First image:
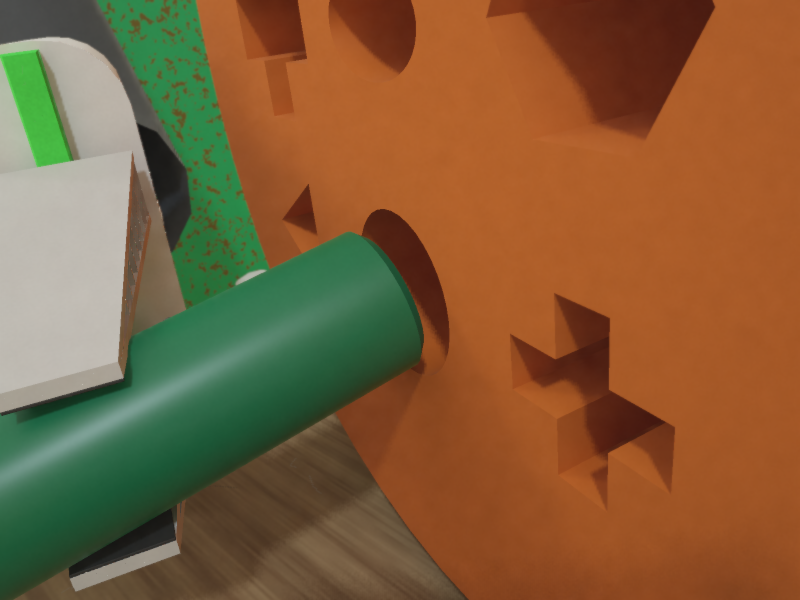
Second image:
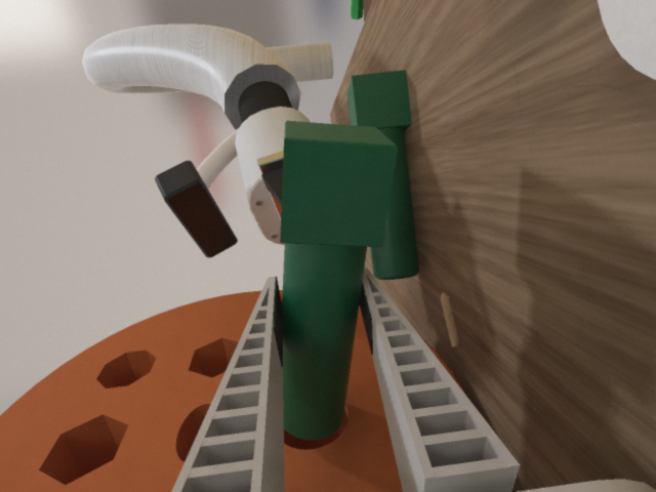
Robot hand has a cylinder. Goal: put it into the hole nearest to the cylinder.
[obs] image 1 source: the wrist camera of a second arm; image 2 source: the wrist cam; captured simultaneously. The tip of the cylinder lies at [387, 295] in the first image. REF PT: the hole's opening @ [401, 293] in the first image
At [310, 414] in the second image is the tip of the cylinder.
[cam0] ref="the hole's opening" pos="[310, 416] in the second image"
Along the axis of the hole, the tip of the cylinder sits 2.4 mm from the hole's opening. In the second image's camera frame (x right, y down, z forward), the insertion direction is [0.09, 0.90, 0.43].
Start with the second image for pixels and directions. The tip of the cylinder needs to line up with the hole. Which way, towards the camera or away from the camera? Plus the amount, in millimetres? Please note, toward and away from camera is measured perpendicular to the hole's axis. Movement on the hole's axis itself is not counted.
Away, 1.4 mm
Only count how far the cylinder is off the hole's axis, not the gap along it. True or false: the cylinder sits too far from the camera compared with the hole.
False
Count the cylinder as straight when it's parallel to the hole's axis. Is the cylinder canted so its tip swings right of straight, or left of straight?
Left
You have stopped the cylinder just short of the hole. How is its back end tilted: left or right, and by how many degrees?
Right, 10°
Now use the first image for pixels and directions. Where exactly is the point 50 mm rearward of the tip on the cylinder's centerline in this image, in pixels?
[148, 422]
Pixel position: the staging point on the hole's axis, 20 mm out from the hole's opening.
[309, 324]
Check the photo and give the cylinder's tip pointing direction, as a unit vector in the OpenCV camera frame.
[0.83, -0.45, 0.32]
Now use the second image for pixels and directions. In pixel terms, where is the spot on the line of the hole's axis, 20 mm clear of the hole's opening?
[305, 382]
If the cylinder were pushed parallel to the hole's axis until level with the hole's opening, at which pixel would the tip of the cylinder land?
[310, 418]
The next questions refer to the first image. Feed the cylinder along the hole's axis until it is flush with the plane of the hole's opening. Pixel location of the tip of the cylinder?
[397, 291]
